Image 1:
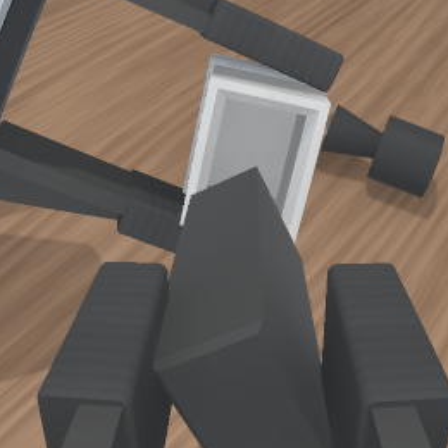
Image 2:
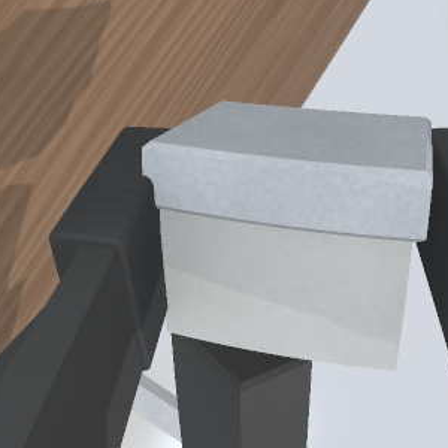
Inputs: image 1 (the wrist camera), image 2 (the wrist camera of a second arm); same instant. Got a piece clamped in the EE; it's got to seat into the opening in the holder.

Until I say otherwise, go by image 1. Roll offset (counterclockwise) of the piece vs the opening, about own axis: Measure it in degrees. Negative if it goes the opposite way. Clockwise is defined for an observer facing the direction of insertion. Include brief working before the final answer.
Across its tip, its midline runs from [219, 238] to [275, 214]
Matched to the opening, that would run from [217, 220] to [277, 232]
So it's rolled about 38° counterclockwise
Answer: +38

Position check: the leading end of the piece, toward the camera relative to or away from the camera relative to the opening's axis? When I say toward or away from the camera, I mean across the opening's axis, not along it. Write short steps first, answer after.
Image 1: tip at [247, 226], opening at [253, 165]
Image 2: tip at [238, 339], opening at [296, 308]
Let g be the gap along the axis, d the offset away from image 1's camera, and s the offset to the right in image 1
s ≈ -1.3 mm
In image 1 it looks 11.8 mm out along the axis: 0.27 g + 0.96 d + 0.02 s = 11.8
In image 2 it looks 5.8 mm out along the axis: 0.83 g - 0.23 d - 0.5 s = 5.8
Solving: g = 8.9 mm, d = 9.8 mm
Answer: away

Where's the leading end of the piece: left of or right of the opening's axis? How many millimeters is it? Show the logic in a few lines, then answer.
Tip at [247, 226], opening at [253, 165]
Gap along the axis ≈ 8.8 mm
Pushed straight in, it lands at [247, 210]
Its miss has a component of 6.3 px left
Scale that way ≈ 4.87 px/mm
Offset = 6.3 / 4.87 = 1.3 mm
Answer: left, 1.3 mm

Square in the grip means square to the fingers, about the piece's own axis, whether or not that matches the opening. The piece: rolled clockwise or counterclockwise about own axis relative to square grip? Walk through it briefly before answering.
Across its tip, its midline runs from [219, 238] to [275, 214]
Square in the fingers, that would run from [216, 226] to [278, 226]
So it's rolled about 25° counterclockwise
Answer: counterclockwise

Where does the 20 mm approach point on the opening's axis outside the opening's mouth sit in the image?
[254, 197]

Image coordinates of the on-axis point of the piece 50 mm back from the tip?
[246, 371]

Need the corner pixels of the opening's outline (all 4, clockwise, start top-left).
[225, 99], [307, 117], [279, 228], [201, 211]

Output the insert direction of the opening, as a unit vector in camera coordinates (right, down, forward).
[0.01, -0.25, 0.97]

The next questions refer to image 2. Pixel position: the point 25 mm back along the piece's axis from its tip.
[240, 438]

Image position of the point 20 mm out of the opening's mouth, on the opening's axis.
[292, 401]

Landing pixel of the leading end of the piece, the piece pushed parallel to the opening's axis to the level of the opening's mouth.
[237, 295]

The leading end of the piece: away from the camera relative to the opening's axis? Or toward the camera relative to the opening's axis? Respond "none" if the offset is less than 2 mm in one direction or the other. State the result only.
away

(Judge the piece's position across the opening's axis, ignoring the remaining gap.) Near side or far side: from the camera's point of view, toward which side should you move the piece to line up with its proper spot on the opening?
Near side
